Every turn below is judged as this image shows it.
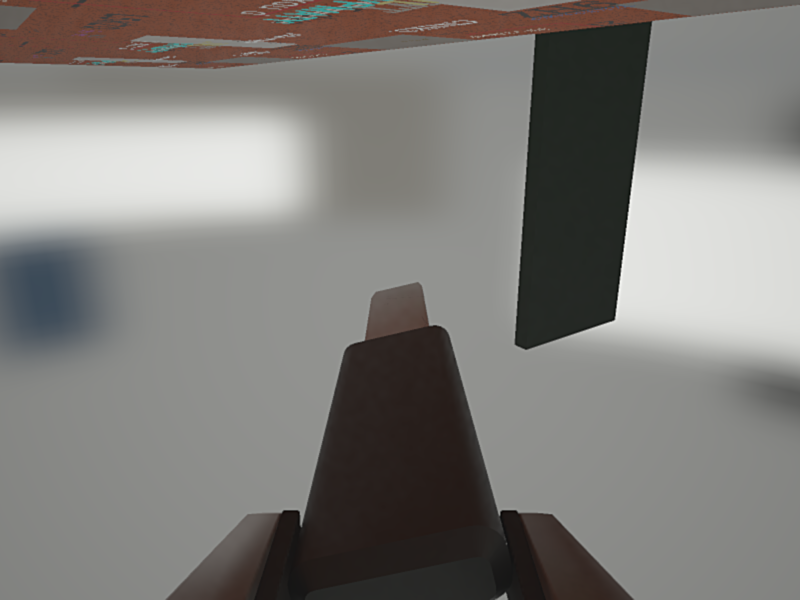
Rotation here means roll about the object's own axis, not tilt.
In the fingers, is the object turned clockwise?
No
